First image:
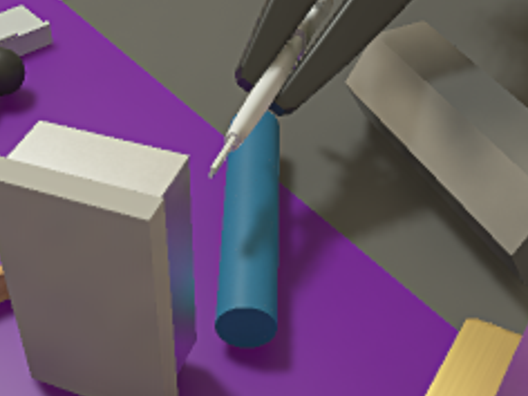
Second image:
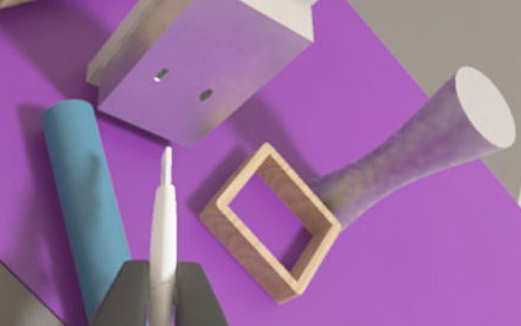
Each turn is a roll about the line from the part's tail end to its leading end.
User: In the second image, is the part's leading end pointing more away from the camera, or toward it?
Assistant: away
